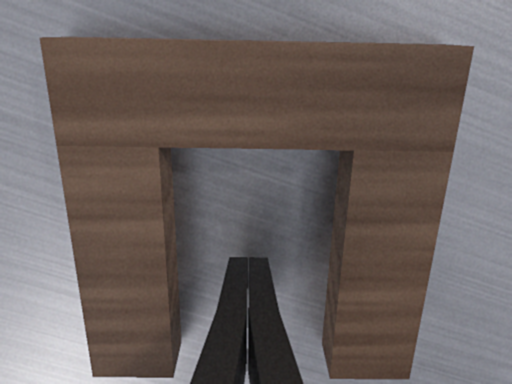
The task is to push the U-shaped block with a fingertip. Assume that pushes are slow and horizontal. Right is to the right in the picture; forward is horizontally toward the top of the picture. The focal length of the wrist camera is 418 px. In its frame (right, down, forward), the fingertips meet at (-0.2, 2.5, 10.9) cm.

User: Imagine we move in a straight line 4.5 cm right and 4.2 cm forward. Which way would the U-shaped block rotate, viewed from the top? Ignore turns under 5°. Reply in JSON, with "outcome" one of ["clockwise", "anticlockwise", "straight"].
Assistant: {"outcome": "anticlockwise"}
